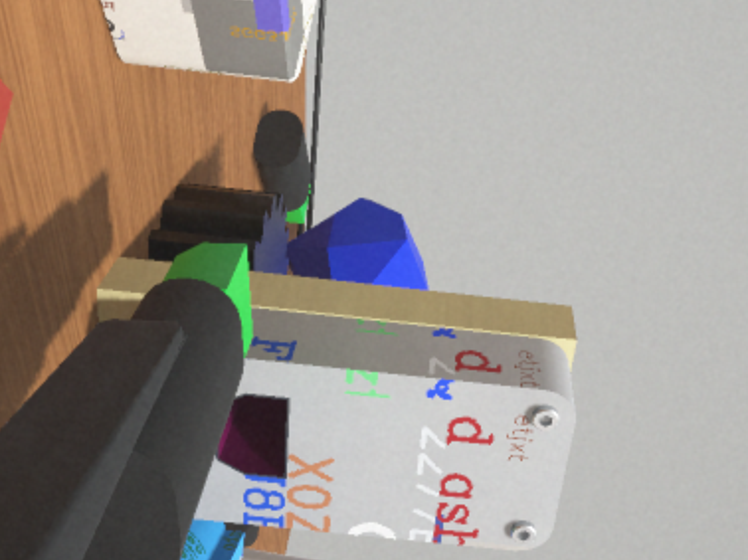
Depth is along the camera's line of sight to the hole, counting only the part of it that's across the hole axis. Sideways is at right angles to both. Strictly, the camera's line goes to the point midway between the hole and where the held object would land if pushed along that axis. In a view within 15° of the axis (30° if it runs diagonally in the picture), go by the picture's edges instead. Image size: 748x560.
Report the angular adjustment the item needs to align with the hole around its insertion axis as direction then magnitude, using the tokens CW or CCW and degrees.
CW 5
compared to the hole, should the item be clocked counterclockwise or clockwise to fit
clockwise
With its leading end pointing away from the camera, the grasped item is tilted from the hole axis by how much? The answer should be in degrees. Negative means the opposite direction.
2
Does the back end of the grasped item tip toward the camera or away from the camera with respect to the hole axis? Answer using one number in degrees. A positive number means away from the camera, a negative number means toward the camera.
-2
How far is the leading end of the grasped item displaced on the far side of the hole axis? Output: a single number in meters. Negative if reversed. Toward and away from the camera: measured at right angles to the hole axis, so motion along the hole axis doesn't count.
-0.0283
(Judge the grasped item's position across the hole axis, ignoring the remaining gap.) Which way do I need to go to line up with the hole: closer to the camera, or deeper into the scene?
Deeper into the scene.
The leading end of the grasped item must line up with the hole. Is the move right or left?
Right
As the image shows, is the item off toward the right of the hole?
No
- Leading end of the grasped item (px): x=215, y=289
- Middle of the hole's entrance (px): x=252, y=435
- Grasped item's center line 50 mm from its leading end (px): x=114, y=512
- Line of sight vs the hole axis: 42°
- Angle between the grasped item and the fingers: 2°
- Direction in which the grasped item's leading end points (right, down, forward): [-0.01, -0.42, 0.91]
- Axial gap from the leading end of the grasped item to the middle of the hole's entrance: 0.0019 m
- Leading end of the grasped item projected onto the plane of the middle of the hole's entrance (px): x=218, y=282
